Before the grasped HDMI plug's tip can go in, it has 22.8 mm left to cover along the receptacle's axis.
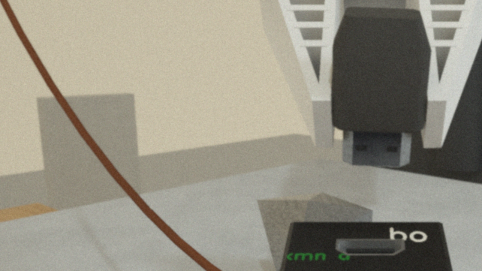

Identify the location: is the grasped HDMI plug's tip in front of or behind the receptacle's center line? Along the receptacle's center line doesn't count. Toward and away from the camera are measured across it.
In front

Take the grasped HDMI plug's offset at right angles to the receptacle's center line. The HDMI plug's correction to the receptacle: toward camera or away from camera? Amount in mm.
Away from camera, 1 mm.

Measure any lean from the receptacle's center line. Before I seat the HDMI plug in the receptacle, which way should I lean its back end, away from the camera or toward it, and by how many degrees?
Away from the camera, by 2 degrees.

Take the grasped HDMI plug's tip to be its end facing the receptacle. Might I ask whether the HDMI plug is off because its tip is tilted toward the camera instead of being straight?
No

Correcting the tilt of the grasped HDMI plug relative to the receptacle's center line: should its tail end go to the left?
Yes

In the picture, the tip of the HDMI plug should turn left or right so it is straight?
right

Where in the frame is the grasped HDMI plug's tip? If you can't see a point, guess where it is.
(375, 161)

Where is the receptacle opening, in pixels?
(370, 247)

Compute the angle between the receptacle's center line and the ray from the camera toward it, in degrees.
55 deg

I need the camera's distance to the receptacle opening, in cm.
13.2 cm

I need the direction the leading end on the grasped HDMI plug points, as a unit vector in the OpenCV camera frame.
[-0.04, 0.86, 0.51]

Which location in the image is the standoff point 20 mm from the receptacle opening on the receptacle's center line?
(370, 170)

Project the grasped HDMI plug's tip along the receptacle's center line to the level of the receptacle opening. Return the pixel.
(374, 250)
